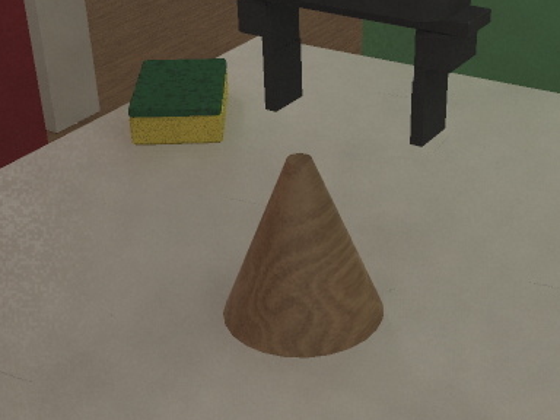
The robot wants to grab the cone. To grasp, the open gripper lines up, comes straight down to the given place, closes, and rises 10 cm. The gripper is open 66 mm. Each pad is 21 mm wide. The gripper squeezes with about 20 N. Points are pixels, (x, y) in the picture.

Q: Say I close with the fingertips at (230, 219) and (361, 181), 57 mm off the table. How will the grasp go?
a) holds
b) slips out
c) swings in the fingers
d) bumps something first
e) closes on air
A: a
